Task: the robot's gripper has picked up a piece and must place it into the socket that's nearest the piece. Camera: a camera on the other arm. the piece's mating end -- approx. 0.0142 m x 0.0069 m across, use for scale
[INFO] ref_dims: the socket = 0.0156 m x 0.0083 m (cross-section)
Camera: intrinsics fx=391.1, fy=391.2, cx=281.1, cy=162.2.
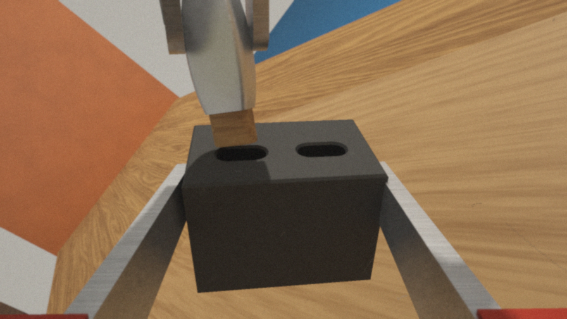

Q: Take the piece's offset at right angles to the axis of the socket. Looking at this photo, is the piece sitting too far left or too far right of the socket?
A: It's sitting too far left.
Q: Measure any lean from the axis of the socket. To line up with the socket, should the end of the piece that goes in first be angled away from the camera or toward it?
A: away
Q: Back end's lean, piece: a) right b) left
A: b
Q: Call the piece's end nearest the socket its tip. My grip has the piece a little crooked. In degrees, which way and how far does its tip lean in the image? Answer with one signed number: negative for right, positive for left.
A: -7°
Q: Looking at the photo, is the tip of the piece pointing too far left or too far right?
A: It's pointing too far right.
